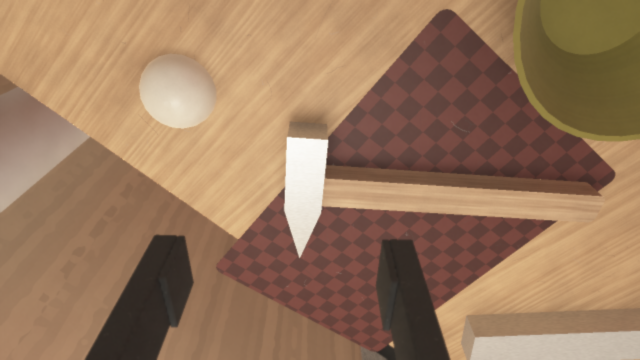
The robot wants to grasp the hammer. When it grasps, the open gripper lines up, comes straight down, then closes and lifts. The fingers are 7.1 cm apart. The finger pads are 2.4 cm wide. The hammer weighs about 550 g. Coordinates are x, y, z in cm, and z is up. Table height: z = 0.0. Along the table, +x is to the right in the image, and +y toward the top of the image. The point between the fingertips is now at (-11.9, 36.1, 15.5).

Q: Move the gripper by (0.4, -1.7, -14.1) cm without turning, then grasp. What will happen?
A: It's held firmly, and lifts cleanly.
